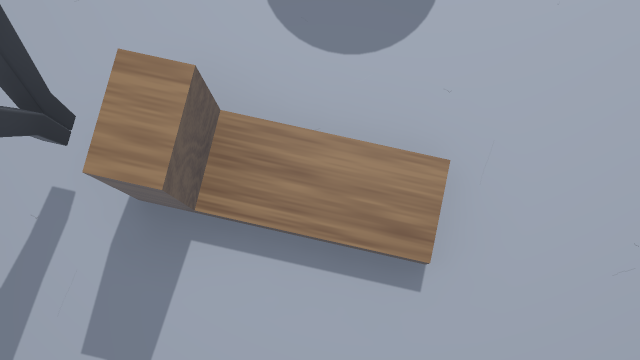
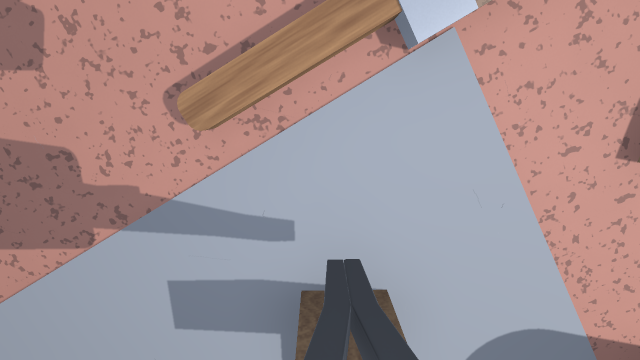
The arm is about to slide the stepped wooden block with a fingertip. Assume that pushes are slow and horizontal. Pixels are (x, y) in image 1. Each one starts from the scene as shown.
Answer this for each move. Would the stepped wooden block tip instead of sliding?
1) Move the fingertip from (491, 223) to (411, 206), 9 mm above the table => No
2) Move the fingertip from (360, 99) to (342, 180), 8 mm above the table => No
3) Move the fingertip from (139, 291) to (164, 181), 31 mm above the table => No
